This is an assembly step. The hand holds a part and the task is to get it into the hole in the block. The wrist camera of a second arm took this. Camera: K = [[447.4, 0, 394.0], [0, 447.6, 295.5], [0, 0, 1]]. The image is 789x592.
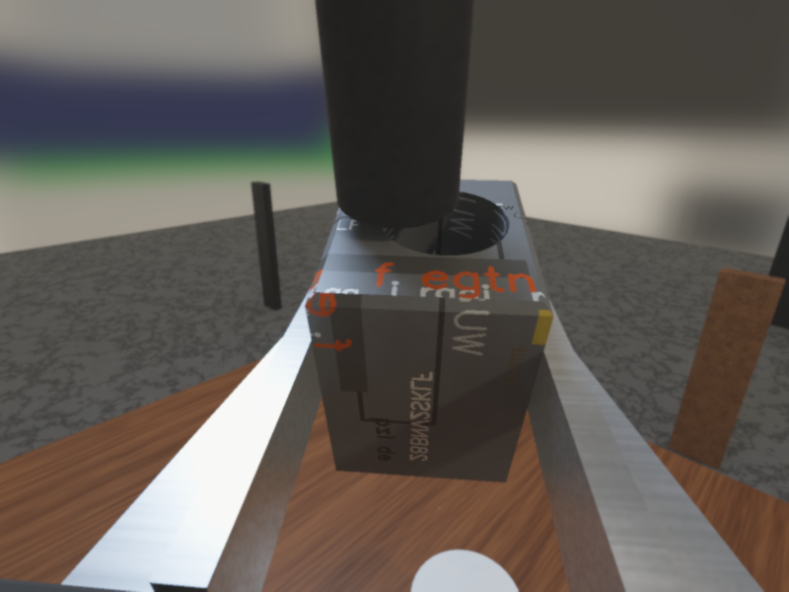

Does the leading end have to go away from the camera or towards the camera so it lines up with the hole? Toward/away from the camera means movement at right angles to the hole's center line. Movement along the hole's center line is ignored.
towards
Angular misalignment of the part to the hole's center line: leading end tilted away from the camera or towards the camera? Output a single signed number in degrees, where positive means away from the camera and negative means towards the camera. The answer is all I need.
-1
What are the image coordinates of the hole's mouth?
(444, 219)
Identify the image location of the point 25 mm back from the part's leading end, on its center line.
(395, 35)
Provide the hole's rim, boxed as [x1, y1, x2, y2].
[380, 190, 509, 255]
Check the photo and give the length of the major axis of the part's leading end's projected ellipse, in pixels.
115 px
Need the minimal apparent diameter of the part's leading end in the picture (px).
53 px
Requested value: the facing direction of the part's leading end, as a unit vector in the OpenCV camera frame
[0.02, 0.78, 0.63]
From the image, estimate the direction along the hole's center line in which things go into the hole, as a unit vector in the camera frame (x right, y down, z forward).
[0.02, 0.77, 0.64]
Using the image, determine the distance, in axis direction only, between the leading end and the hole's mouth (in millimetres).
3 mm
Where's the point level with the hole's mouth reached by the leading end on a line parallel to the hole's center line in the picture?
(398, 214)
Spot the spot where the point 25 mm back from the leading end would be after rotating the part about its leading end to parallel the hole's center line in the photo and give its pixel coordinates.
(395, 36)
